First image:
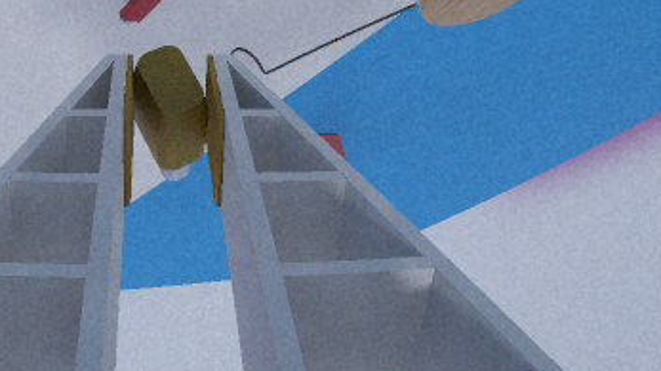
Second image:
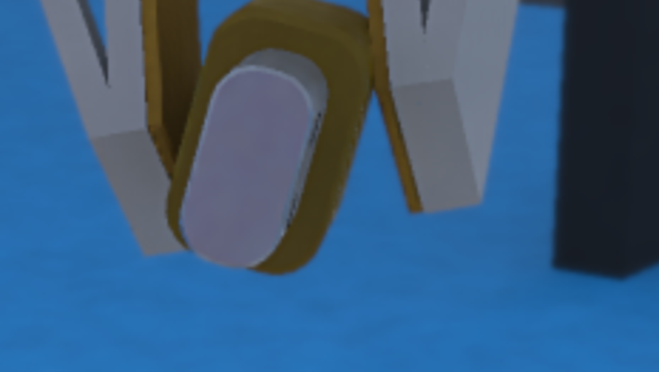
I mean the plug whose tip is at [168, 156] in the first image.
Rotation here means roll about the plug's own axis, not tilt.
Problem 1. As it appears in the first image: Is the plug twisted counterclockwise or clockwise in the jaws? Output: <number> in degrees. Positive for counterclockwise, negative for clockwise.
25
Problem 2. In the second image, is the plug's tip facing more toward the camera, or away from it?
Toward
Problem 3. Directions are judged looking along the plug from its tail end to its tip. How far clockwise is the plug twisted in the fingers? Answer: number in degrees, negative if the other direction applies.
-25
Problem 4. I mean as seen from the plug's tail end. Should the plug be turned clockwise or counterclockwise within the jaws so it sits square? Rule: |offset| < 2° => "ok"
Clockwise
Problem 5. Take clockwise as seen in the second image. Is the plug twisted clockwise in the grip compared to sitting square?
Yes
